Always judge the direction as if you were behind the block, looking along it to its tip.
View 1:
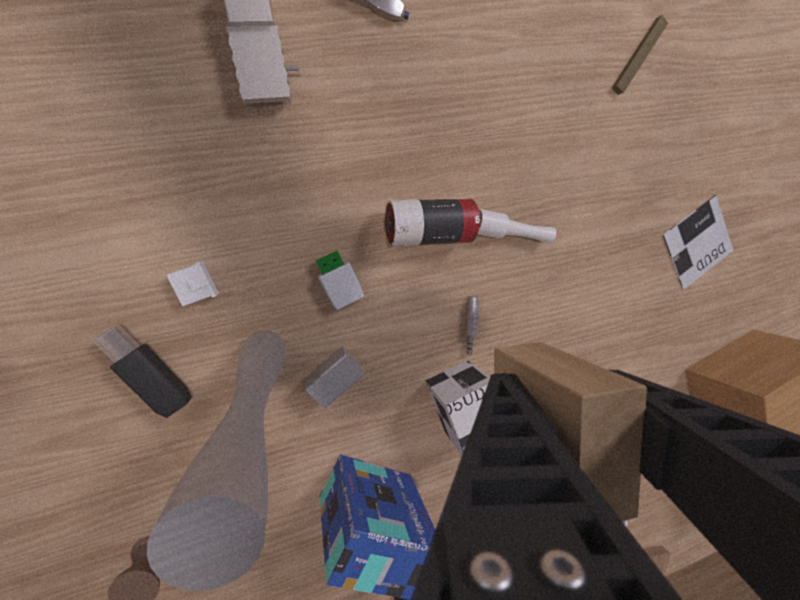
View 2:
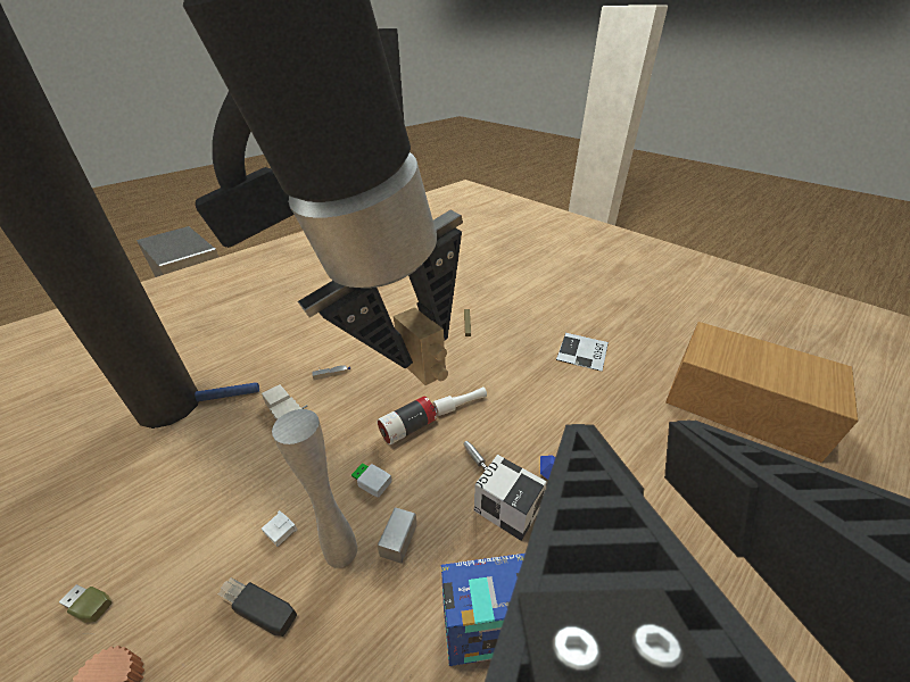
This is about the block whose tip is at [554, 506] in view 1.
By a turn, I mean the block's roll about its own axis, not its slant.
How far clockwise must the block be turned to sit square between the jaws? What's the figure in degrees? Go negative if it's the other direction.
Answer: 14

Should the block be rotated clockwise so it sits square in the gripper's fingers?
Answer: Yes
